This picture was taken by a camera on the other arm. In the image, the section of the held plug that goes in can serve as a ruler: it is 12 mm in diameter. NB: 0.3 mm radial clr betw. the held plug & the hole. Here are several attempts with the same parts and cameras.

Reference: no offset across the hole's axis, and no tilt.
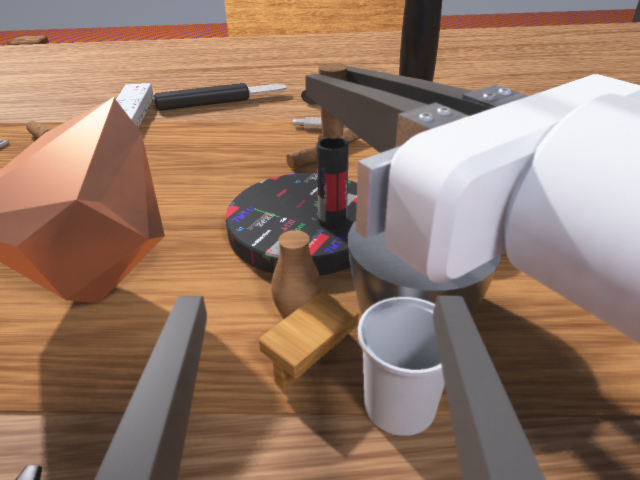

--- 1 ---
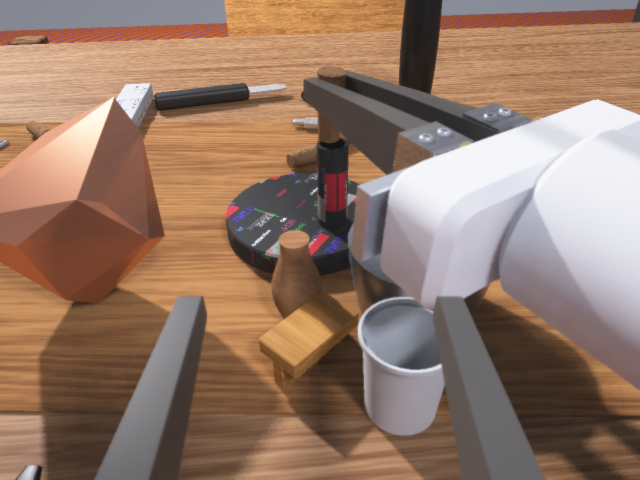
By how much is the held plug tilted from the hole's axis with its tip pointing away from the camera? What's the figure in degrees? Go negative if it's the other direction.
2
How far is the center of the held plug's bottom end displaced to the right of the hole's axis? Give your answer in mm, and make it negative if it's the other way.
-2
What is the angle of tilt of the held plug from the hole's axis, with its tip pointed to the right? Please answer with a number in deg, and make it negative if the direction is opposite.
-3

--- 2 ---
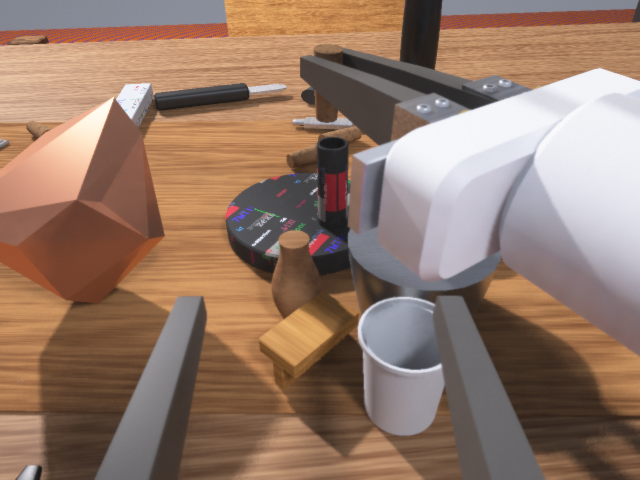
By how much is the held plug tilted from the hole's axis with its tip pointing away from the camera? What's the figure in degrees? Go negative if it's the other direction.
3
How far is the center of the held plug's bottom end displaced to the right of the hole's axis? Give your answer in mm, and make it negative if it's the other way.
-3
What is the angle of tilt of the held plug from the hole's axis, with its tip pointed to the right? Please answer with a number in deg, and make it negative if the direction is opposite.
-2

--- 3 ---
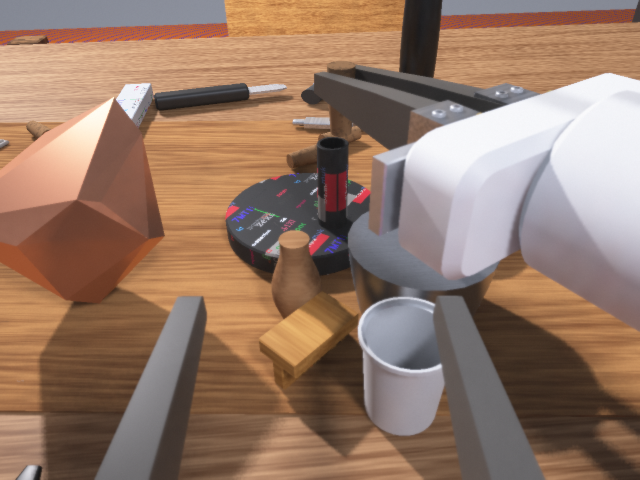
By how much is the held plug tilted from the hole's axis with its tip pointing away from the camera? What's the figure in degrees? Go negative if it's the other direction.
0
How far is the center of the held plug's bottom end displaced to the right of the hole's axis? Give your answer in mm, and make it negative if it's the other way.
4
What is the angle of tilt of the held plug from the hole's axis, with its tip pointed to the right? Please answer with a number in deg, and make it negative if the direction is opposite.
0

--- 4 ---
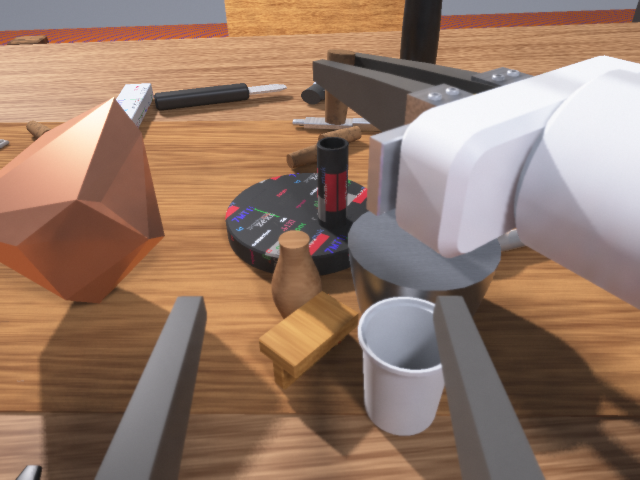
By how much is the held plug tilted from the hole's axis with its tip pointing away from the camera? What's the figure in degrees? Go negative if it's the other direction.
-6
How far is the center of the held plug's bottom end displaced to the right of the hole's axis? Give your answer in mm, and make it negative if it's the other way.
1
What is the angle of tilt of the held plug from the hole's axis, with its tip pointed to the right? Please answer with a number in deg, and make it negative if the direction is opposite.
-5

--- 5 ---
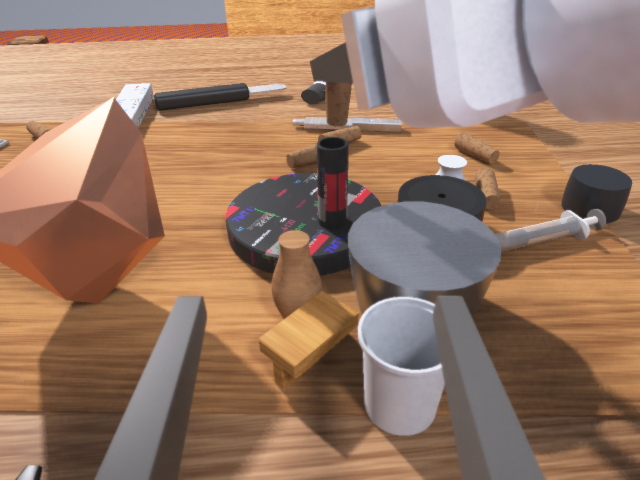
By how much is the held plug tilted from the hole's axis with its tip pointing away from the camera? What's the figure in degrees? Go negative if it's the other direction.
2
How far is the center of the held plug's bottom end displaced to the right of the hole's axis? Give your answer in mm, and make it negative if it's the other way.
2
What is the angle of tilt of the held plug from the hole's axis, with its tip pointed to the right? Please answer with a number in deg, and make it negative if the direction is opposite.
-2

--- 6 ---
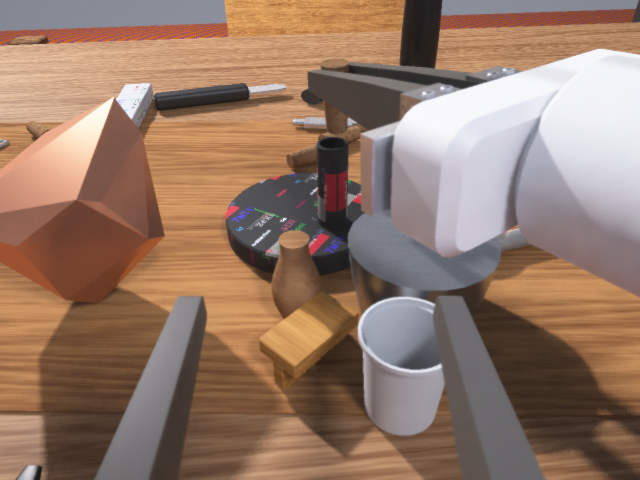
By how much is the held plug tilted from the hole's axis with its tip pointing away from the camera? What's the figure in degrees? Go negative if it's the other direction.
1
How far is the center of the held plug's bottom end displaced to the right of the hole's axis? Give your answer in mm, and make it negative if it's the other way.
2
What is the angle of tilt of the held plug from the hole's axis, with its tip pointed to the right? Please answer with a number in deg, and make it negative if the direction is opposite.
2
